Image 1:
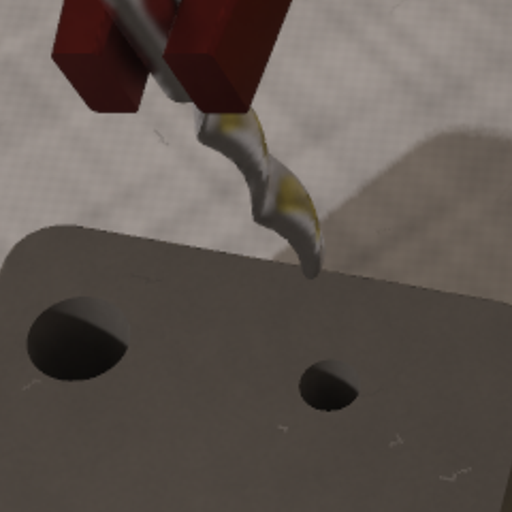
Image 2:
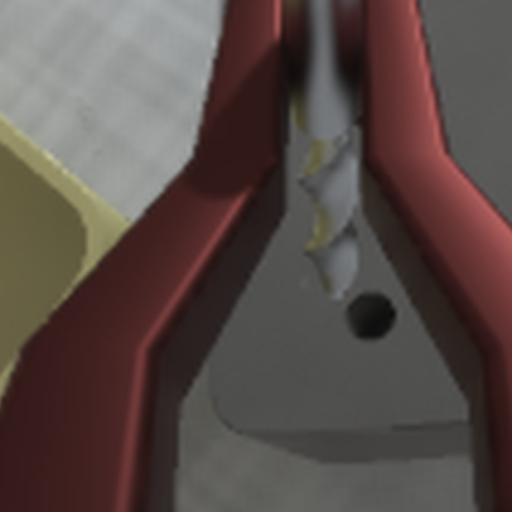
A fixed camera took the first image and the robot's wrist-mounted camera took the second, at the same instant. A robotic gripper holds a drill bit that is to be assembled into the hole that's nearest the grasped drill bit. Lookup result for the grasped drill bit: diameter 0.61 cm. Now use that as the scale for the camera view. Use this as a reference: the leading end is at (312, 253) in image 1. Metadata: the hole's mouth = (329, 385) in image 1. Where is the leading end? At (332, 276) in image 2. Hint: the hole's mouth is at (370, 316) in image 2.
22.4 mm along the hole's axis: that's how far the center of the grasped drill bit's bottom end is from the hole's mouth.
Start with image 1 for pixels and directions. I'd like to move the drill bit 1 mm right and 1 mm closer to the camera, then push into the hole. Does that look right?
No. Swing the drill bit's tail end 17° right and 6° farther from the camera, pivoting on its leading end. Then make that move, and push it straight in.
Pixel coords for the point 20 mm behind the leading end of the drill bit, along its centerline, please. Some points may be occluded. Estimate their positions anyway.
(244, 153)
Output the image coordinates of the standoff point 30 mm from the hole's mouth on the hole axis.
(317, 210)
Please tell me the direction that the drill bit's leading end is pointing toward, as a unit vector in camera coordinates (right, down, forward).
[0.28, 0.61, 0.74]
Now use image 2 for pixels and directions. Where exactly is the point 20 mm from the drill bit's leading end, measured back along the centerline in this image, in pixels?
(328, 189)
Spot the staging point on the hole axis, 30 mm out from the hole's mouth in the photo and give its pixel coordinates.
(304, 257)
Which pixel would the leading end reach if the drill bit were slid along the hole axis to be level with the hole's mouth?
(377, 317)
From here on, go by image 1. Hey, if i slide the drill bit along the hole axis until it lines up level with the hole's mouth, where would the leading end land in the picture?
(322, 381)
